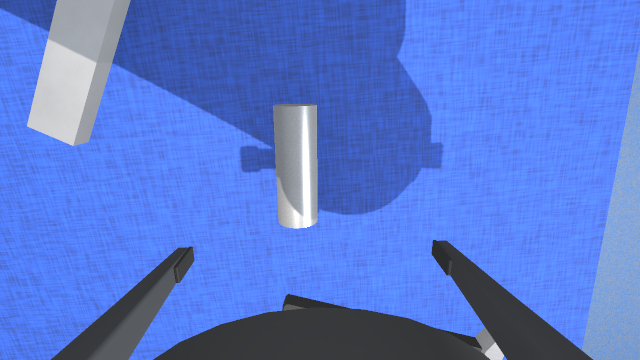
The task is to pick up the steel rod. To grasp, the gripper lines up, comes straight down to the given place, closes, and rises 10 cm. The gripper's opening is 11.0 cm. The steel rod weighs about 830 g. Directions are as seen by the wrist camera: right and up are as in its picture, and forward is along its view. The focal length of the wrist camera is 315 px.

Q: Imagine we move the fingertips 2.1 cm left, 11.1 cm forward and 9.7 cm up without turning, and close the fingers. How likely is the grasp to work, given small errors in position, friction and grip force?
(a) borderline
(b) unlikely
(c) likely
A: b

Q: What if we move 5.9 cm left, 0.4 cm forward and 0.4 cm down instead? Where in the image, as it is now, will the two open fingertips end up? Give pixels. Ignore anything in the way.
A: [71, 260] and [305, 254]

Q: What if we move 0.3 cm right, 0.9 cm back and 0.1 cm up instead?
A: [192, 254] and [445, 248]

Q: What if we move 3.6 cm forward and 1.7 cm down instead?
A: [219, 268] and [409, 263]

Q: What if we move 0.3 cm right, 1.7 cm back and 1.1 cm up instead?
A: [185, 235] and [455, 228]

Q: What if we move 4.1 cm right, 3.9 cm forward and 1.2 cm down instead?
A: [291, 259] and [477, 254]

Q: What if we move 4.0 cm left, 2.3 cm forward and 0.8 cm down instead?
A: [135, 259] and [343, 253]

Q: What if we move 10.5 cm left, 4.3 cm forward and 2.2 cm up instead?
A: [45, 199] and [231, 195]
